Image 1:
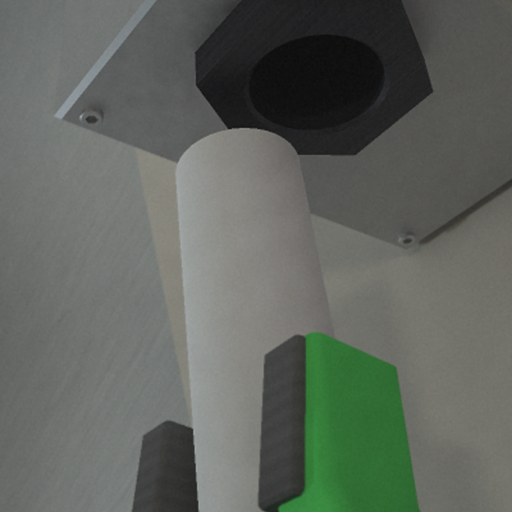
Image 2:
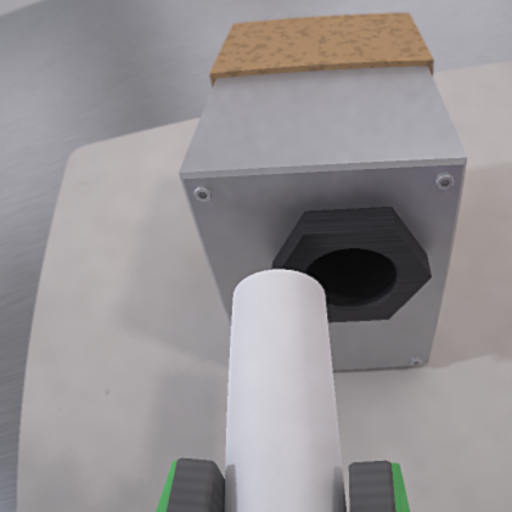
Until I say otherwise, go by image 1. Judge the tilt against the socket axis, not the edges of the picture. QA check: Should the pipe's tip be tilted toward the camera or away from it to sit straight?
The tip should be tilted 3° toward the camera.
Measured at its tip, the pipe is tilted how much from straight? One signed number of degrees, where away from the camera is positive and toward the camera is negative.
+3°
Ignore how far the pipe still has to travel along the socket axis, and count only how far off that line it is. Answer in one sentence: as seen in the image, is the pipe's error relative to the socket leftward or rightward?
Its error is leftward.
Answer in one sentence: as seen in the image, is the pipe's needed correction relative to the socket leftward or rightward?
Its needed correction is rightward.
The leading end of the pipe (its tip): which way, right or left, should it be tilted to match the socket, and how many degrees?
Right, 3°
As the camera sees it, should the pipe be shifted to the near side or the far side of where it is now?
the near side
